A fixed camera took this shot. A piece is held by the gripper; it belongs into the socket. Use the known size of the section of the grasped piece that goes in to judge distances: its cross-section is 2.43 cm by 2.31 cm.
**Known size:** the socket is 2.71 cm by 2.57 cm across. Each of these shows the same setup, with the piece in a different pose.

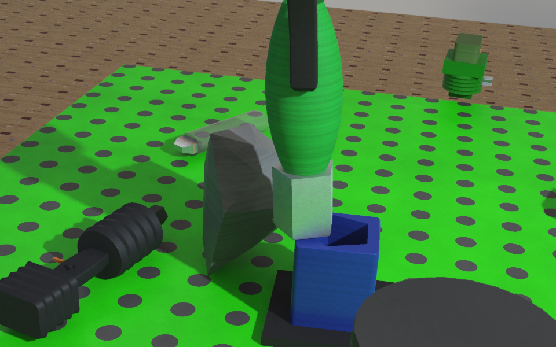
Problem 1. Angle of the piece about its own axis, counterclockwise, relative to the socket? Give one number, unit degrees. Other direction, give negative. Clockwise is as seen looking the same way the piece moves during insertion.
0.7
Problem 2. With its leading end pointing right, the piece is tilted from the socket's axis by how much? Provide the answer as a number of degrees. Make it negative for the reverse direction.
4.2
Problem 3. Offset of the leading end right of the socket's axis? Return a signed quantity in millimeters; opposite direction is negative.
-13.3
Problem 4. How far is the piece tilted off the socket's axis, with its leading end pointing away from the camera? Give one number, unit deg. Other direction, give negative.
0.0
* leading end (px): (305, 226)
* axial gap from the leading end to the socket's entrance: 1.0 mm

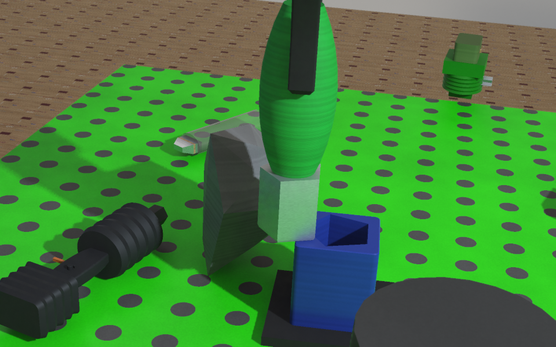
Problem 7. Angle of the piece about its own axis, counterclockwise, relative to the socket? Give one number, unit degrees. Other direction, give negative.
2.8
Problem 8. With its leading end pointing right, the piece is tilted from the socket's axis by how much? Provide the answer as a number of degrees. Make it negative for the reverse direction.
-0.1
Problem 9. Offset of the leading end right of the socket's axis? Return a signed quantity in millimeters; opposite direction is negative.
-19.7
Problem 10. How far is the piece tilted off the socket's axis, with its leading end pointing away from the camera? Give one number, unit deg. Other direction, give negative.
-0.7
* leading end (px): (289, 229)
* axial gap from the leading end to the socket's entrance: 0.3 mm

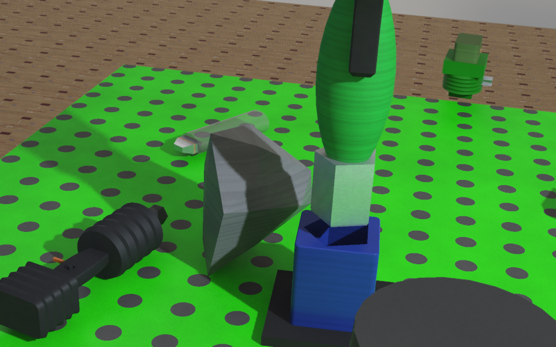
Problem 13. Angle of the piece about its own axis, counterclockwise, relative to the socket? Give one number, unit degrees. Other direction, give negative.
0.0
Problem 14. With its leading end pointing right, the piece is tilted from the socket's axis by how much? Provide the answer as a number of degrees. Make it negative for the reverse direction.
-0.1
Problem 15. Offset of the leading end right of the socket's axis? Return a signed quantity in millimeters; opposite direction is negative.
0.7
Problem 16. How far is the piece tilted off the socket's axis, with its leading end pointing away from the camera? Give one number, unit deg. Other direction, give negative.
-0.1
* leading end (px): (342, 214)
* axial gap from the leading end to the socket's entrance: 7.5 mm

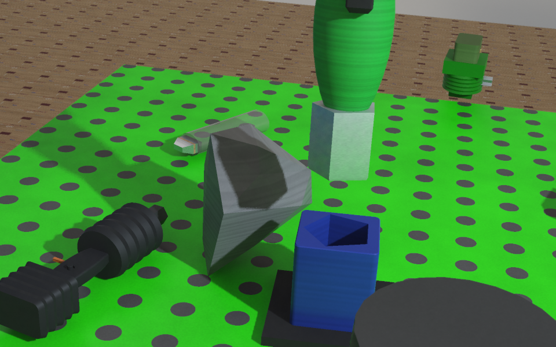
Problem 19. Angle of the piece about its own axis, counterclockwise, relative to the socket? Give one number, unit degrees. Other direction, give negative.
0.6
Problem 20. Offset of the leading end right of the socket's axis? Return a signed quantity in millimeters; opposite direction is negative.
-1.4
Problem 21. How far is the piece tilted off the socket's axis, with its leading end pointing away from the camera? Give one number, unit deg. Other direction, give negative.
-5.1
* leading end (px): (340, 171)
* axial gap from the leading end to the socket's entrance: 27.4 mm

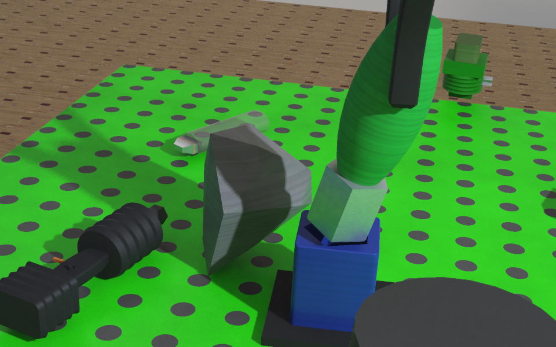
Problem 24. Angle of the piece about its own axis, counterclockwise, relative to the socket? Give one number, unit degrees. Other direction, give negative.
10.9
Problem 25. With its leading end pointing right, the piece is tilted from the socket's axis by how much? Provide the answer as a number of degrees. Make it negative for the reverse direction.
-13.8
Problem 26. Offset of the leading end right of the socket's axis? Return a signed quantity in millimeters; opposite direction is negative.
-0.8
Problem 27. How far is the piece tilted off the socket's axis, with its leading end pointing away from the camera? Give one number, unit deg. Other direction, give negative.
8.2
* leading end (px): (337, 225)
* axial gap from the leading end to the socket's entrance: 5.3 mm

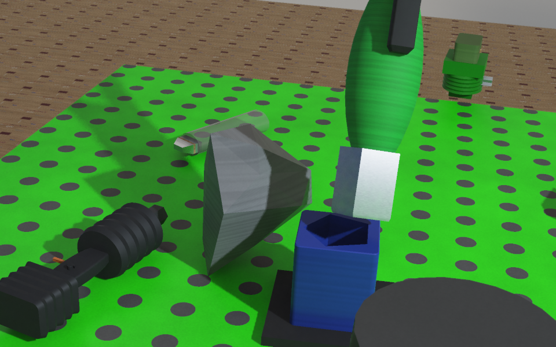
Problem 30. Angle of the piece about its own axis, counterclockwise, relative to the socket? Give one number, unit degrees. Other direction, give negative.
-1.4
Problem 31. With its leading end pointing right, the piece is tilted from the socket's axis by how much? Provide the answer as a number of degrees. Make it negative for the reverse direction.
-2.6
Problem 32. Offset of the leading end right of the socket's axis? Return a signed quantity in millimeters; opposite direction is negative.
8.9
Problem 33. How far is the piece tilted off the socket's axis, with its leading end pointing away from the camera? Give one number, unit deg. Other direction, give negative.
-24.0
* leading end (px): (363, 216)
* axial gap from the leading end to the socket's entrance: 9.0 mm

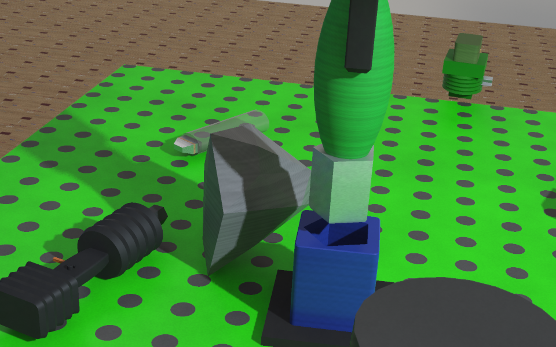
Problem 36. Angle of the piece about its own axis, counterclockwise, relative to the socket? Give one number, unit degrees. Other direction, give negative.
0.0
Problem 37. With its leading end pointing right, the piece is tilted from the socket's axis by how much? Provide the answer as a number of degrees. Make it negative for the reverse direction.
0.0
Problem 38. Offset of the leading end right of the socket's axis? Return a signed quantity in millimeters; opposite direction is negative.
0.0
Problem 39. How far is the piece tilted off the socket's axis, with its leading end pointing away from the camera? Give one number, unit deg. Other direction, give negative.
0.0
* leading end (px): (340, 210)
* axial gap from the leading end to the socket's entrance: 8.9 mm

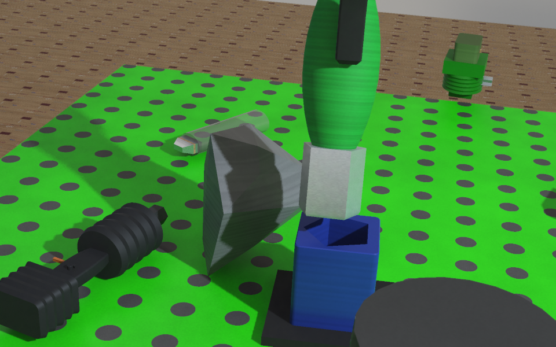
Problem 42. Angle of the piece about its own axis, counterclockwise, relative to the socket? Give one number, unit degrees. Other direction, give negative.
-21.4
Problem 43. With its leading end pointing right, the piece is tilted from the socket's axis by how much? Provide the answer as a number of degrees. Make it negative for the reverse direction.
-0.1
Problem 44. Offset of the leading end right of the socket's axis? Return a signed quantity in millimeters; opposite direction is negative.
-4.9
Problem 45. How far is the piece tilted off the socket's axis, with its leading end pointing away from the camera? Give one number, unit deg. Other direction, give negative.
-15.7
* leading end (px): (327, 212)
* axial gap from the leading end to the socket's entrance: 10.8 mm
